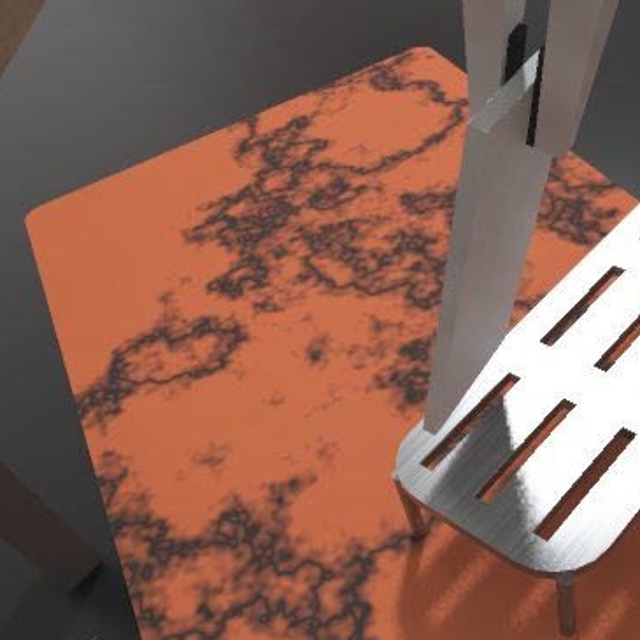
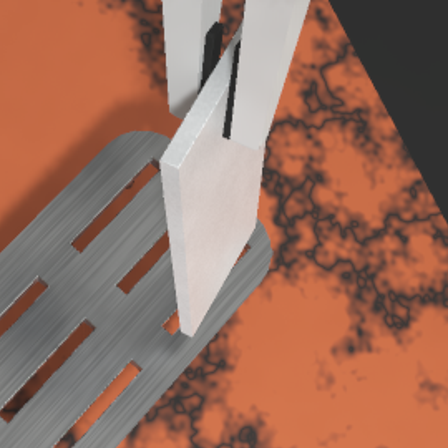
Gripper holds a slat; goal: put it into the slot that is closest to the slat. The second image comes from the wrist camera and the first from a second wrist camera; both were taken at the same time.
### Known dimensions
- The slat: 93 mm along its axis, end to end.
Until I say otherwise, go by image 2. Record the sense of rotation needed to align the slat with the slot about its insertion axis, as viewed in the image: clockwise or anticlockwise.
clockwise
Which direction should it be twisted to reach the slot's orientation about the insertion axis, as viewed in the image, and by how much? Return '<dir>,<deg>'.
clockwise,11
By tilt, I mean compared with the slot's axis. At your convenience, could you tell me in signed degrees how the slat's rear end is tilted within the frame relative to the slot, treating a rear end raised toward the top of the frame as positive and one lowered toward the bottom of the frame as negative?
+5°
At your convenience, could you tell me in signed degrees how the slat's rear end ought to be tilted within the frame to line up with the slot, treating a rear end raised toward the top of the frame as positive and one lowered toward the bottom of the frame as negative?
-5°
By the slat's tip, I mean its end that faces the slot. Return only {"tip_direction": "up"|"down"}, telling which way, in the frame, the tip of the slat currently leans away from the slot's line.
{"tip_direction": "down"}
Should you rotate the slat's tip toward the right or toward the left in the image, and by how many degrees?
Toward the left, 15°
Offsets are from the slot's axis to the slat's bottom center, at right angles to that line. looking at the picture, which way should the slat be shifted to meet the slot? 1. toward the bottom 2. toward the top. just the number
2
